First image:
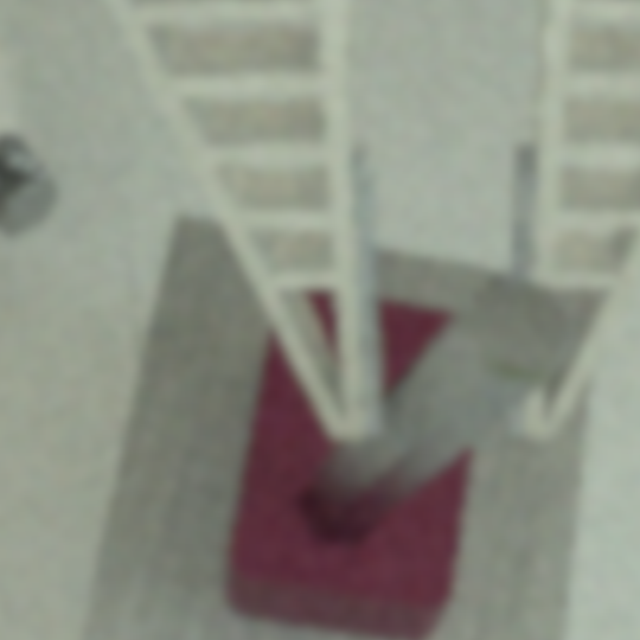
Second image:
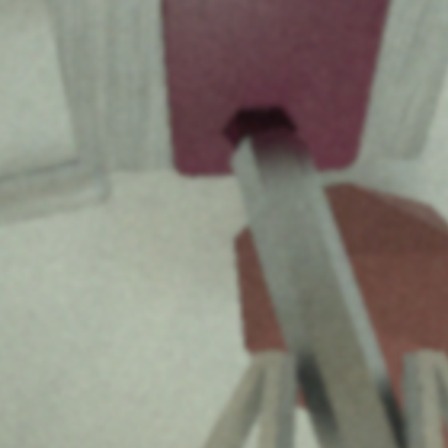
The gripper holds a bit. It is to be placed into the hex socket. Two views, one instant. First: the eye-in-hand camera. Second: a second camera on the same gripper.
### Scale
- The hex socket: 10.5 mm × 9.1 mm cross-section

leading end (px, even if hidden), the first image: (350, 489)
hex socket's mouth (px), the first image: (340, 507)
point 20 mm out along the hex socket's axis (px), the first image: (358, 435)
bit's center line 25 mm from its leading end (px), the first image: (415, 426)
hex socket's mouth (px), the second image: (259, 130)
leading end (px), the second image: (267, 147)
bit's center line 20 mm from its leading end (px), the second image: (312, 287)
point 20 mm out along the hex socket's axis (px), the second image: (274, 260)
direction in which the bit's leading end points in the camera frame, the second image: [-0.31, -0.85, 0.42]
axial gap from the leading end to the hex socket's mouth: 3.6 mm
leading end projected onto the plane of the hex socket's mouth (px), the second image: (264, 125)
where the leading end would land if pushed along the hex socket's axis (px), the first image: (347, 501)
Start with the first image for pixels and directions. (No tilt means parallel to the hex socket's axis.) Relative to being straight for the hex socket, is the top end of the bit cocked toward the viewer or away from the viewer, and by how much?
Toward the viewer, 5.5°
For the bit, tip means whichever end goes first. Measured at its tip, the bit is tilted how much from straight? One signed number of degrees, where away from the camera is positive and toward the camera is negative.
+5.5°
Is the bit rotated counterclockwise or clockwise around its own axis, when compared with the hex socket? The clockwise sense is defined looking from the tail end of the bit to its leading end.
counterclockwise
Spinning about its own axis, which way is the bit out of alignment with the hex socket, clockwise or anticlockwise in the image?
It's out anticlockwise.
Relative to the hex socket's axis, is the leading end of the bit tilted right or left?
left
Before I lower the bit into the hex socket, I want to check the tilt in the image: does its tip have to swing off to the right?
Yes
